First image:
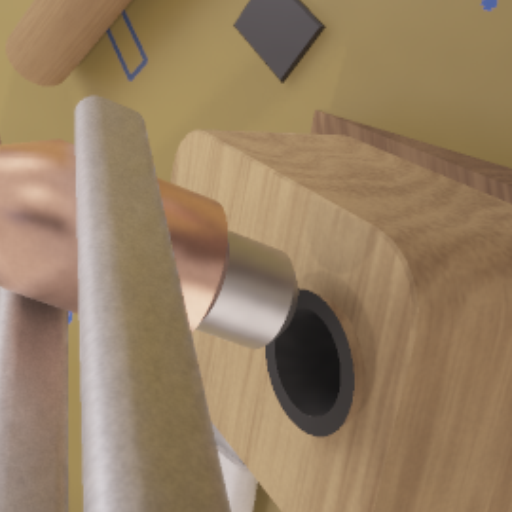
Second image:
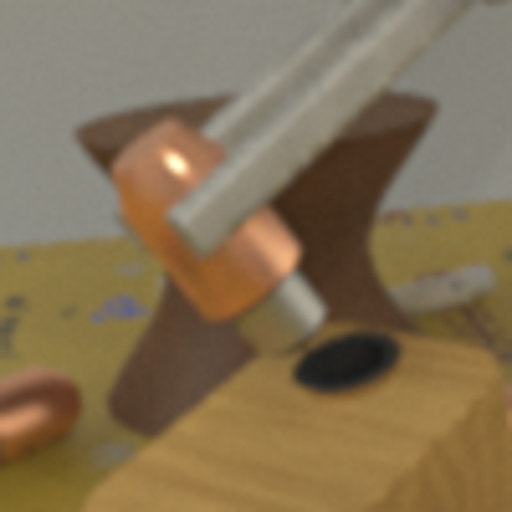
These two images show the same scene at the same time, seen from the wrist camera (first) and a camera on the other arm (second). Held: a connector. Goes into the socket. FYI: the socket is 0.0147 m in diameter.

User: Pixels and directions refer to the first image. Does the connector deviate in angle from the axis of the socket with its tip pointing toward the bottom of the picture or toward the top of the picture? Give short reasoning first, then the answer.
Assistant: Tip at [277, 303]
30 mm back along its center line: [80, 230]
If it were straight, that would be at [74, 314]
The difference has a component of 84.7 px toward the top of the picture
At about 7.94 px/mm, that's 84.7 / 7.94 = 10.7 mm
Its back end leans asin(10.7 / 30) = 21° that way, so its tip points toward the bottom of the picture
So: Down

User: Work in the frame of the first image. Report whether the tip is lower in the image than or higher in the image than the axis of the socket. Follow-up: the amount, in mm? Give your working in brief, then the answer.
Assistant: Tip at [277, 303], socket at [305, 360]
Gap along the axis ≈ 4.9 mm
Pushed straight in, it lands at [306, 301]
Its miss has a component of 59.0 px toward the top of the picture
Scale that way ≈ 7.45 px/mm
Offset = 59.0 / 7.45 = 7.9 mm
So: Higher, 7.9 mm
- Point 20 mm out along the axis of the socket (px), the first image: [179, 372]
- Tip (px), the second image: [298, 337]
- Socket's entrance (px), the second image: [347, 361]
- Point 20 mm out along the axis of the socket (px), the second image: [318, 262]
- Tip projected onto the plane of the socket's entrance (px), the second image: [305, 360]
